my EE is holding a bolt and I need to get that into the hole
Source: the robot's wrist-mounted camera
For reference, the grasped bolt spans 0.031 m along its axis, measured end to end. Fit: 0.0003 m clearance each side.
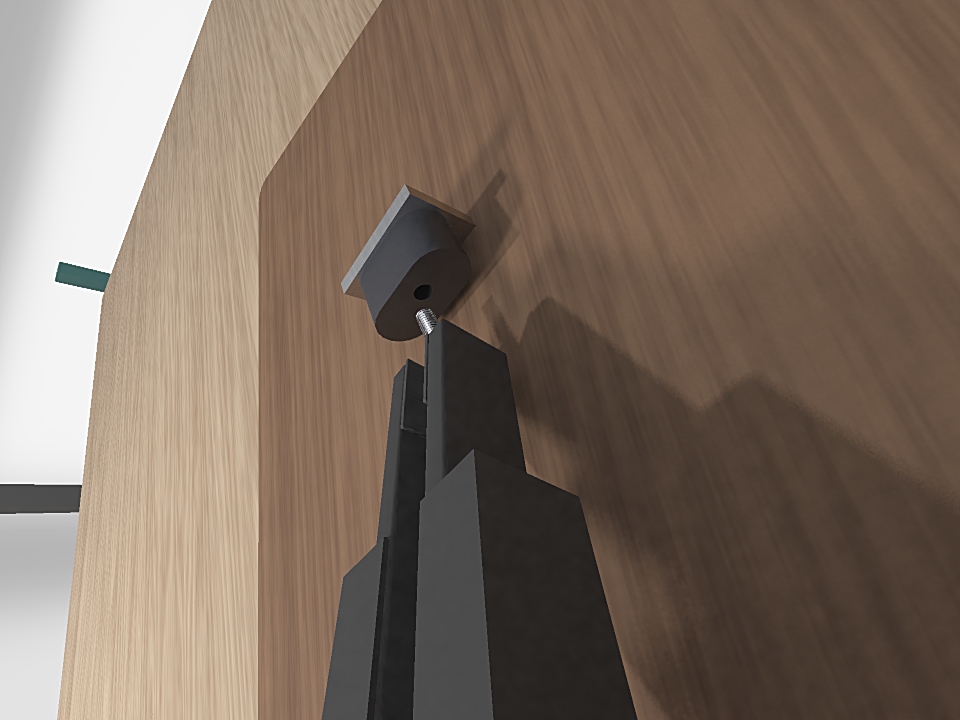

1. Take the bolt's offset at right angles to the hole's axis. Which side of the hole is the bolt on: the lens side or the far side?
the far side

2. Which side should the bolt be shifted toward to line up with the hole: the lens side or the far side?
the lens side

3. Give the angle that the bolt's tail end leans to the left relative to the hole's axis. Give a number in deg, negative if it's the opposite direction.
0

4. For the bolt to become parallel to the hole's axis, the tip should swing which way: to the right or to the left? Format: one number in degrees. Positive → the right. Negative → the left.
0

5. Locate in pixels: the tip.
[424, 314]

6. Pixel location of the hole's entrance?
[423, 292]

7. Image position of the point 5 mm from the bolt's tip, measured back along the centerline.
[429, 325]

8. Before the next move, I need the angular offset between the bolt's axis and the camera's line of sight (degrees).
48 degrees

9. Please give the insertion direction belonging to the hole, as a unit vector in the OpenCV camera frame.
[-0.36, -0.73, 0.58]

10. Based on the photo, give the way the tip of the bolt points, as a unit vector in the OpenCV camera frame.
[-0.36, -0.73, 0.58]

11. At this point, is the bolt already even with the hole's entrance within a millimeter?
no

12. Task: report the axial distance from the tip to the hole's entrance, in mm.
7.8 mm

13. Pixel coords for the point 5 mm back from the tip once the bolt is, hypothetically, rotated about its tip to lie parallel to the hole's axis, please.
[429, 325]

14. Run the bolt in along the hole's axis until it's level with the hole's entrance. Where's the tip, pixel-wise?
[417, 298]

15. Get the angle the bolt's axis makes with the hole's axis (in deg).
0 degrees
